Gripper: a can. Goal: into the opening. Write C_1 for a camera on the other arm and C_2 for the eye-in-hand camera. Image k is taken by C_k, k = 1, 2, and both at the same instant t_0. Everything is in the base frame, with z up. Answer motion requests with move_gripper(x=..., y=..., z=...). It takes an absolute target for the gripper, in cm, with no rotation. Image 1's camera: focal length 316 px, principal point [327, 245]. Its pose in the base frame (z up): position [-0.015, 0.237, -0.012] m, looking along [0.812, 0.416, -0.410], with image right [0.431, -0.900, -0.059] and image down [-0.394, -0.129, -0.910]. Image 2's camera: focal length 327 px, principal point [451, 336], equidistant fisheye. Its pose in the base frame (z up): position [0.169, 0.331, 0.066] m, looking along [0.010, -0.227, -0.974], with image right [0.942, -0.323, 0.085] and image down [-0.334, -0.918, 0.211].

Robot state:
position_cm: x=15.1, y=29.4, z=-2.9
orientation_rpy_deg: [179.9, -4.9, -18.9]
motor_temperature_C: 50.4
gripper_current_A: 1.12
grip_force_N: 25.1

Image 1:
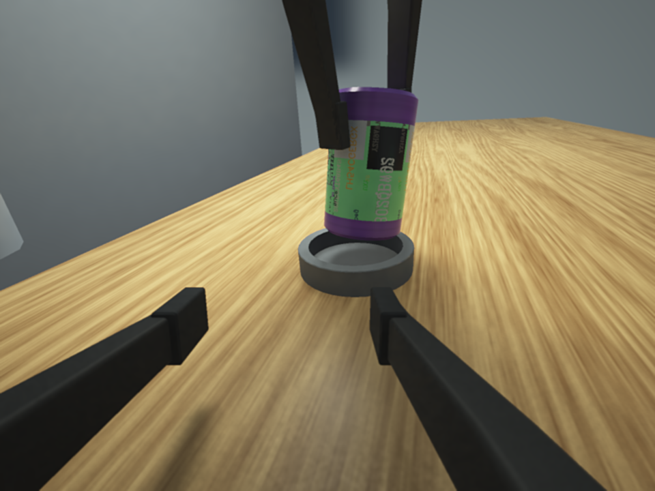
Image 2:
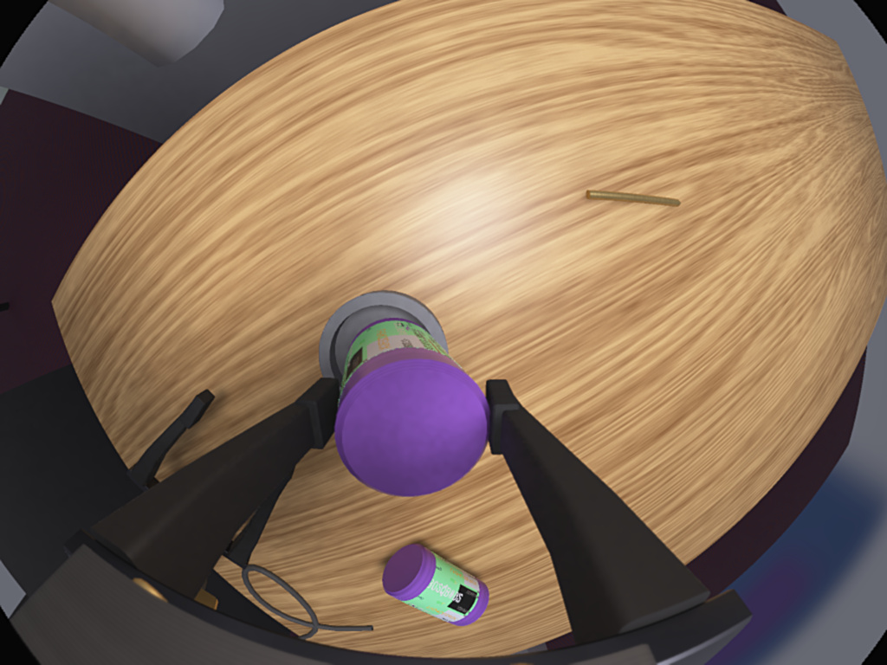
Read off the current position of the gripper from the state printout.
x=15.1, y=29.4, z=-2.9

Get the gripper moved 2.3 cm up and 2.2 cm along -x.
move_gripper(x=12.9, y=29.4, z=-0.6)

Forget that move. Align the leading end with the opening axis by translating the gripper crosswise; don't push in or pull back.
move_gripper(x=14.6, y=29.6, z=-2.9)
